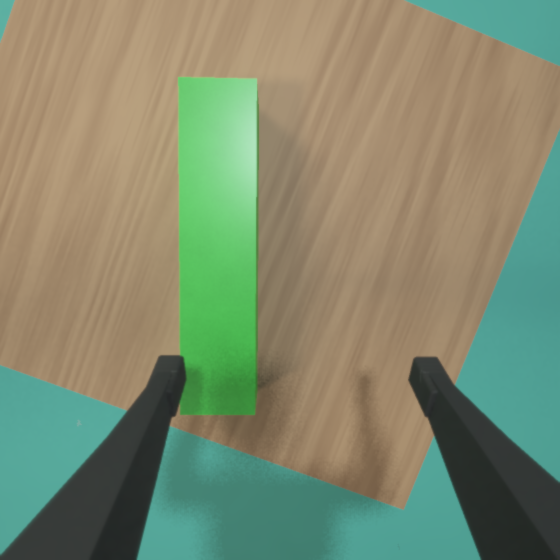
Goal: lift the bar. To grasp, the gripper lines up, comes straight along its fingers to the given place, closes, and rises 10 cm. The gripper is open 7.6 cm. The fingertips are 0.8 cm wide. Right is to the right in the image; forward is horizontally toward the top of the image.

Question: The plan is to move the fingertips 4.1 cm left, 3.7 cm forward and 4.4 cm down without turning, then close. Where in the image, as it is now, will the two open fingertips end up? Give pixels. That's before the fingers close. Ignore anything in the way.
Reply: (115, 258) and (285, 260)

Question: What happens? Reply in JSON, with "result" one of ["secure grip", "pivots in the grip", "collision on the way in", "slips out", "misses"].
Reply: {"result": "secure grip"}
